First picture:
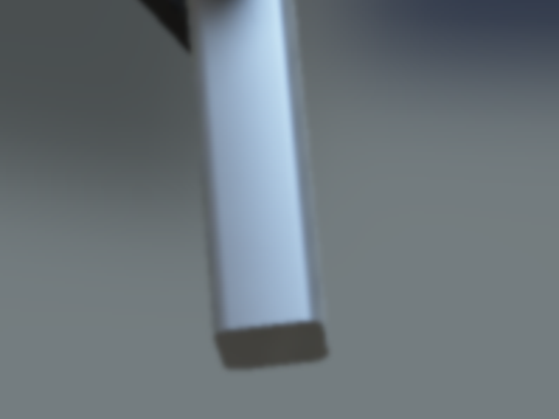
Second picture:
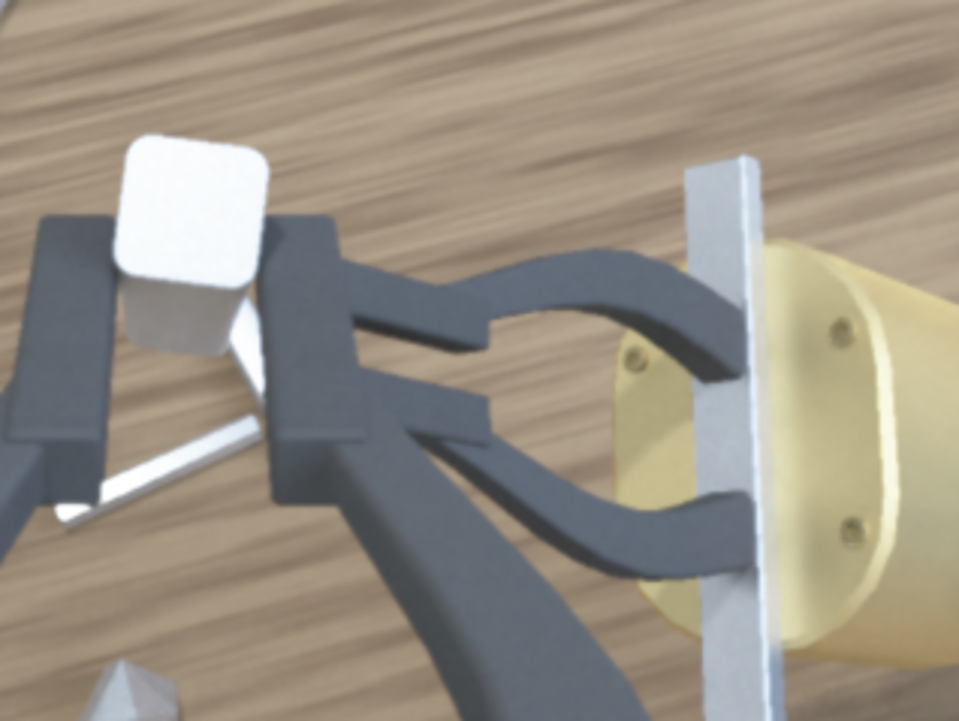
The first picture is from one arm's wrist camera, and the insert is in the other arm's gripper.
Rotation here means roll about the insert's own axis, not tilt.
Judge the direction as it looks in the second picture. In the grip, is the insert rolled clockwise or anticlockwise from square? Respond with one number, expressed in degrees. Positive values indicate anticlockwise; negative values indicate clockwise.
-7.3

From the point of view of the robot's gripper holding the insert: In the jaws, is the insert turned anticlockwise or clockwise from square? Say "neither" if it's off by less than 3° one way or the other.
clockwise
